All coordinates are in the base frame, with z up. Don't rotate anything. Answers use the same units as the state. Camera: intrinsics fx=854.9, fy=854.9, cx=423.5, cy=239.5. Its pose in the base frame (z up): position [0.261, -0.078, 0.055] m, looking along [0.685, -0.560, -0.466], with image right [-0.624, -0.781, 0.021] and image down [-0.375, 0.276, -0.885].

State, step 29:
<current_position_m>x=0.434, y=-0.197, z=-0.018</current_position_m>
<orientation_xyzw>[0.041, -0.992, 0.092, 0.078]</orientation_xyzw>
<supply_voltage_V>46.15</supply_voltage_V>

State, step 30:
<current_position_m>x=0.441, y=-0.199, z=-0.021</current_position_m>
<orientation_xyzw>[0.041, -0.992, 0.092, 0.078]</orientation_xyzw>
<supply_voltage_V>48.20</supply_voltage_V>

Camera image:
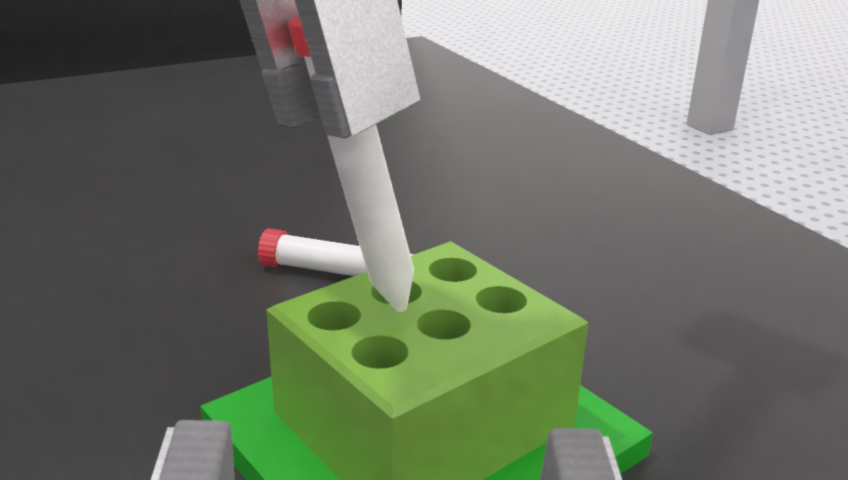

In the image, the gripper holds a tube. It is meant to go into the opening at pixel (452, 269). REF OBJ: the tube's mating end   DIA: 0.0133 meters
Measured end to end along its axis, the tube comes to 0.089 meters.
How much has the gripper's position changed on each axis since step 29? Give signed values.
x=0.007, y=-0.002, z=-0.003
